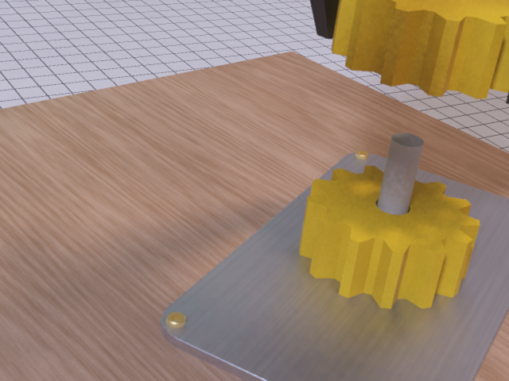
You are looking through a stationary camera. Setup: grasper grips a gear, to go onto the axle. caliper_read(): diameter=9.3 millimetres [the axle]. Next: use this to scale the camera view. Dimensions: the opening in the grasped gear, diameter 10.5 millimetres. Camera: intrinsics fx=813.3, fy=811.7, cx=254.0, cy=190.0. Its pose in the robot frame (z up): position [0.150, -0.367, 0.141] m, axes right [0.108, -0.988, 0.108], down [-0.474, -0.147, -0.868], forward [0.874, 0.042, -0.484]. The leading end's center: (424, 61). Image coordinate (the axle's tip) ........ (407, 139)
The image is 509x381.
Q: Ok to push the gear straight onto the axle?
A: Yes. It's lined up and straight, so push it straight on.
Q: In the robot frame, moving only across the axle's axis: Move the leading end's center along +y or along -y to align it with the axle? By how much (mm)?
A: 0 mm
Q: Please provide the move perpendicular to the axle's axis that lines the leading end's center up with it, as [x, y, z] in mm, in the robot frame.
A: [0.2, -0.1, 0.0]
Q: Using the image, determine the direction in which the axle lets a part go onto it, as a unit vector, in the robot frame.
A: [0.00, 0.00, -1.00]
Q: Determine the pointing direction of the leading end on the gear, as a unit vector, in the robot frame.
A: [0.00, 0.01, -1.00]
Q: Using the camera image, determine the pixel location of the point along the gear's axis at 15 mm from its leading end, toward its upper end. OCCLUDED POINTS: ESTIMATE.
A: (437, 7)
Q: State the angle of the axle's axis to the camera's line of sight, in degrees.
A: 66°
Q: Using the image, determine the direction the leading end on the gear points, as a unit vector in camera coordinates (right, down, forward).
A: [-0.12, 0.87, 0.48]
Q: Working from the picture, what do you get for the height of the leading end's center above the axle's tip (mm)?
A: 24 mm
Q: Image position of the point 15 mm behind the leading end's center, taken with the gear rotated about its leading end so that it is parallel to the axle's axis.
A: (436, 7)
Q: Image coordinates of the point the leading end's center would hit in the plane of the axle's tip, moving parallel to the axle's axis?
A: (407, 139)
